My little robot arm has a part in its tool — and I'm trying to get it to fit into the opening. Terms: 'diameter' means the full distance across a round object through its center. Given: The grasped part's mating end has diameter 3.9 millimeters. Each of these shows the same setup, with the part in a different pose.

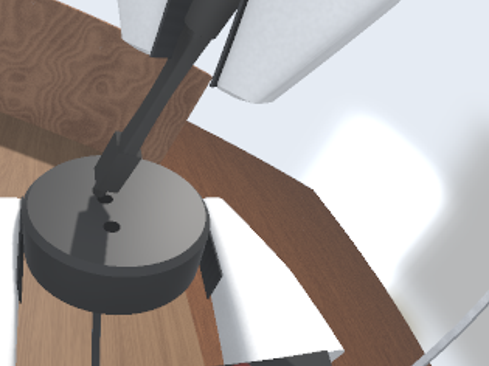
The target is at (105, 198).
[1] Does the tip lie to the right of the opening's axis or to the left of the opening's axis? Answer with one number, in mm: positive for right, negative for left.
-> -2.0

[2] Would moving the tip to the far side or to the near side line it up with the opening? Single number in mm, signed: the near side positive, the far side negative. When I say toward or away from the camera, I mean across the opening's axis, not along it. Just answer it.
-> 1.8

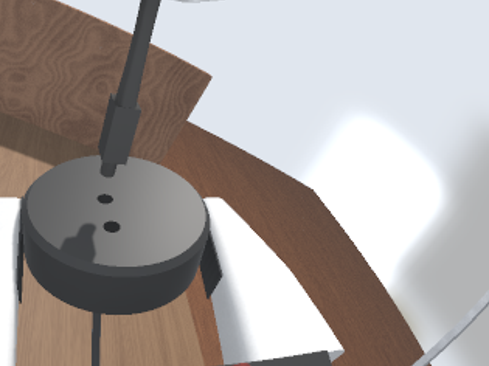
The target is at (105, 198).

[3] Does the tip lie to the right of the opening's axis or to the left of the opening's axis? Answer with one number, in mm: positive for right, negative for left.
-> -0.1

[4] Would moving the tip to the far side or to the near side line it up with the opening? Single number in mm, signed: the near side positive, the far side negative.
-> -1.4

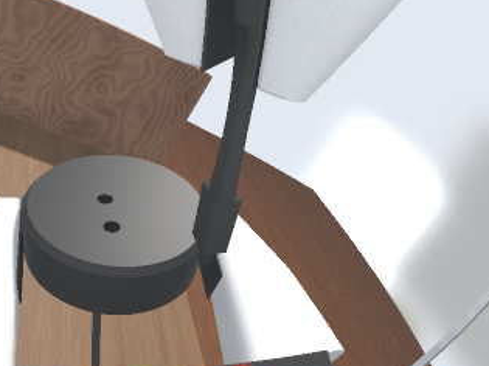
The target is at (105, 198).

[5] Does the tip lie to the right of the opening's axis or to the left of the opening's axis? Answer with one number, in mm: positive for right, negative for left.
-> 27.7

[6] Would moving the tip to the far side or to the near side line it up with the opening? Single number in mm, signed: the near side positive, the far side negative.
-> -16.7

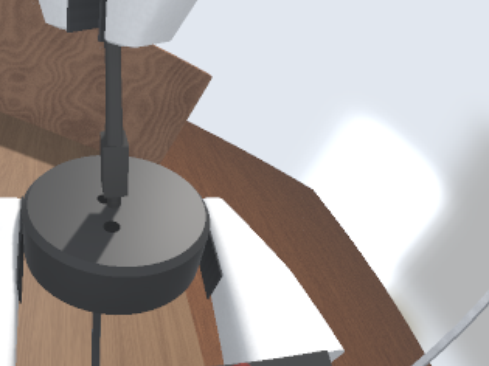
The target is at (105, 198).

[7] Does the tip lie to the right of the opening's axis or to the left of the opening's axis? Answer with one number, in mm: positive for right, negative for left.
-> 2.5

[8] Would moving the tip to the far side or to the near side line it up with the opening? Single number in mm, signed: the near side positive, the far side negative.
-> -2.3

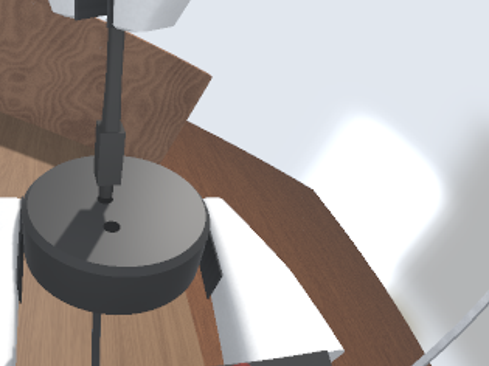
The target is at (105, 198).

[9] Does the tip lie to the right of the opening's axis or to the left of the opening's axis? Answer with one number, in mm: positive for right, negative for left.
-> 0.0

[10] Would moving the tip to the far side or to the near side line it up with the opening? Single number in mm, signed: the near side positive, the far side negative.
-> 0.0

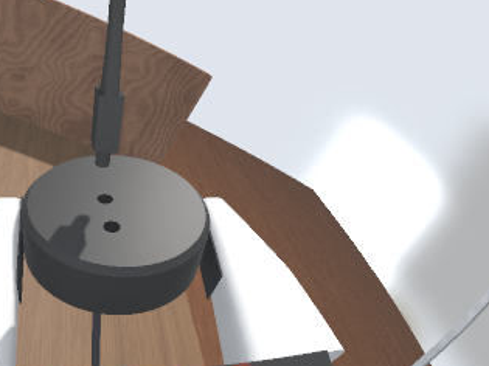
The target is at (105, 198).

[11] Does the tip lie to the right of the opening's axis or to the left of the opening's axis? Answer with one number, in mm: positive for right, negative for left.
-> -1.5

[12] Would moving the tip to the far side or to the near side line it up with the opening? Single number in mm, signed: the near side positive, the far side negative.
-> 2.3
